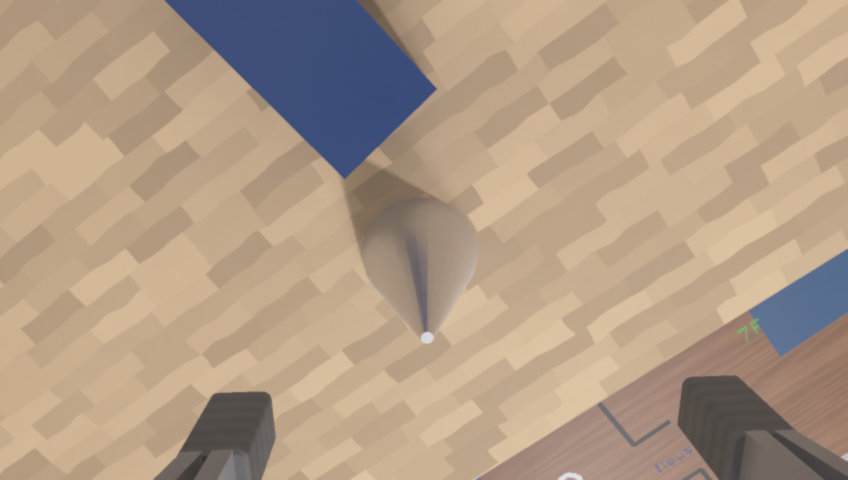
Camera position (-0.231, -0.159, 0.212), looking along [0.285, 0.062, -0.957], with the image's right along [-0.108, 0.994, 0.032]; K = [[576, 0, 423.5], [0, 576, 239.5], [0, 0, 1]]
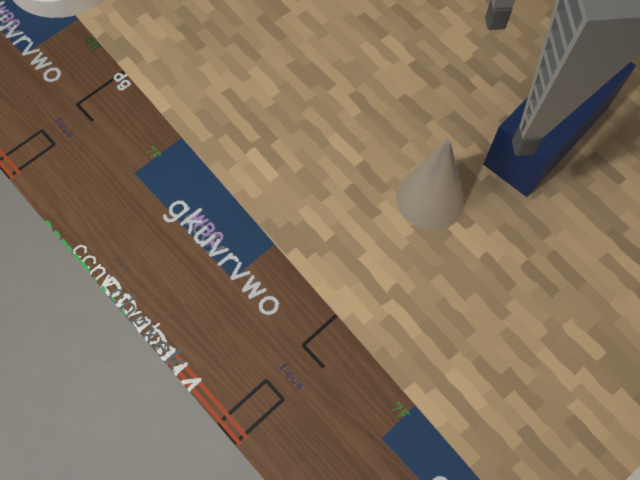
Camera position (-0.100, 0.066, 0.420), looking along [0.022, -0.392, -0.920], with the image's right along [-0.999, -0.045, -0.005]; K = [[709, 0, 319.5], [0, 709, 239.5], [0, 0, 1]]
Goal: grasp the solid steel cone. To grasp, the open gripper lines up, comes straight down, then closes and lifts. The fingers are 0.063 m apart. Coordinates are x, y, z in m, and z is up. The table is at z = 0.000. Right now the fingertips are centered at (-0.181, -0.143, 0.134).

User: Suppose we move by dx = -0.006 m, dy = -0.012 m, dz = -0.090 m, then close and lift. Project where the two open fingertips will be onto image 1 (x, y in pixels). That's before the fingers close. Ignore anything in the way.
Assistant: (300, 219) and (510, 214)

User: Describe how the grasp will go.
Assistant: The fingers miss it, and close on air.

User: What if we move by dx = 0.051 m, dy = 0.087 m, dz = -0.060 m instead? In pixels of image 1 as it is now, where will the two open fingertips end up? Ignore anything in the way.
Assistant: (618, 470) and (832, 462)

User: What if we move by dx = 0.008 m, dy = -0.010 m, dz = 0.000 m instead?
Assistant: (207, 455) and (605, 440)
